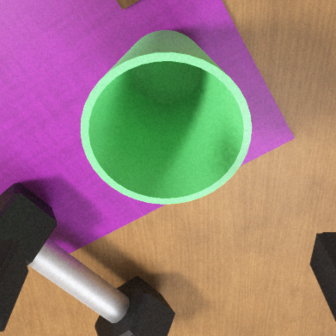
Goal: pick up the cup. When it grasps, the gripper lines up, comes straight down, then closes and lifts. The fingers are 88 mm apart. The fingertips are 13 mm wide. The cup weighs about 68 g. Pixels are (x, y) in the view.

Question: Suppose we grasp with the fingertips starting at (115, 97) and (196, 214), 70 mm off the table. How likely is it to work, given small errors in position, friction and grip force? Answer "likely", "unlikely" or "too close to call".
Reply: unlikely
